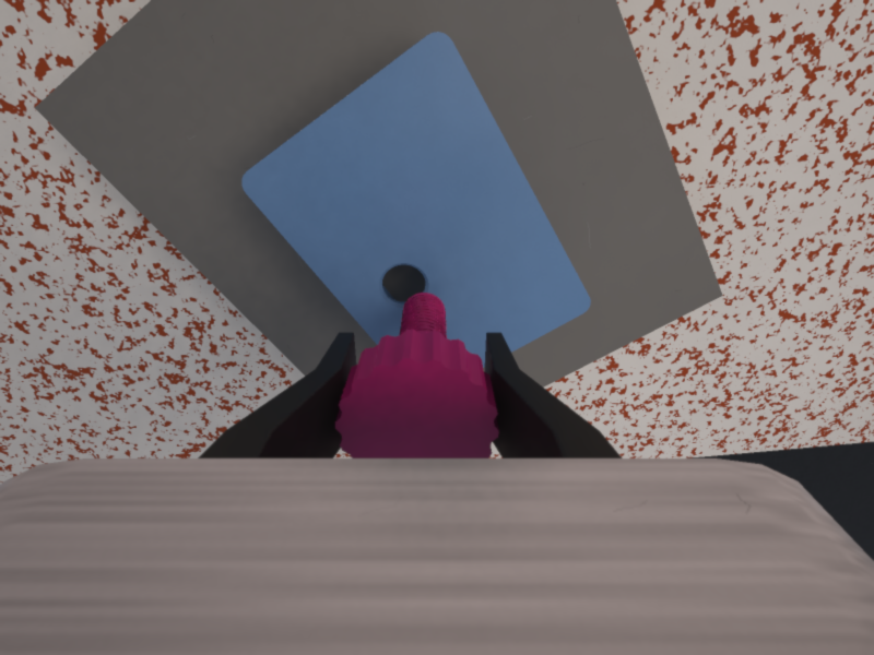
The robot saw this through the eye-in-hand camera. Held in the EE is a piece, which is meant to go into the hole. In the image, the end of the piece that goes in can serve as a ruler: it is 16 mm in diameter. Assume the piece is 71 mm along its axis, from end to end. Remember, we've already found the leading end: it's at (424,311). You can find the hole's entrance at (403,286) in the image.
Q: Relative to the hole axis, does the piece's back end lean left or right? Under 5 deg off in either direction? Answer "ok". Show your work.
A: Leading end at (424,311)
50 mm back along its center line: (420,383)
If it were straight, that would be at (430,399)
The difference has a component of 10.2 px left
At about 3.62 px/mm, that's 10.2 / 3.62 = 2.8 mm
Its back end leans asin(2.8 / 50) = 3° that way, so its leading end points right
Final answer: ok

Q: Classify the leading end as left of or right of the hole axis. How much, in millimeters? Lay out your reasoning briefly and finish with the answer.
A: Leading end at (424,311), hole at (403,286)
Gap along the axis ≈ 7.2 mm
Pushed straight in, it lands at (423,302)
Its miss has a component of 19.2 px right
Scale that way ≈ 2.66 px/mm
Offset = 19.2 / 2.66 = 7.2 mm
Final answer: 7.2 mm right

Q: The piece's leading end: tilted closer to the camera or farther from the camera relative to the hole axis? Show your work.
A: If it were straight, the piece would be seen about 29° from end-on
It's seen about 23° from end-on
Its back end leans 29 - 23 = 6° closer to the camera, so its leading end points farther from the camera
Final answer: Farther

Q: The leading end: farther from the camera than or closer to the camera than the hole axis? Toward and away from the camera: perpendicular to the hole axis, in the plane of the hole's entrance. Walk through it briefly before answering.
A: Leading end at (424,311), hole at (403,286)
Gap along the axis ≈ 7.2 mm
Pushed straight in, it lands at (423,302)
Its miss has a component of 16.9 px farther from the camera
Scale that way ≈ 2.37 px/mm
Offset = 16.9 / 2.37 = 7.1 mm
Final answer: Farther

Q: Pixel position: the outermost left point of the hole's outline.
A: (382,286)

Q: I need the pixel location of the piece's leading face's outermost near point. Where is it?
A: (424,293)

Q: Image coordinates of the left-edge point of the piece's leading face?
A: (404,311)

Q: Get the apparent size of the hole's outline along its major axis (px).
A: 44

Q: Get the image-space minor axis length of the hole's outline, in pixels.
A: 39

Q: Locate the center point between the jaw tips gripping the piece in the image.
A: (420,365)

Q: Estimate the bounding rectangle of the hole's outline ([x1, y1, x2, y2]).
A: [381, 266, 425, 305]

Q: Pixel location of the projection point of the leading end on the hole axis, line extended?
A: (403,295)
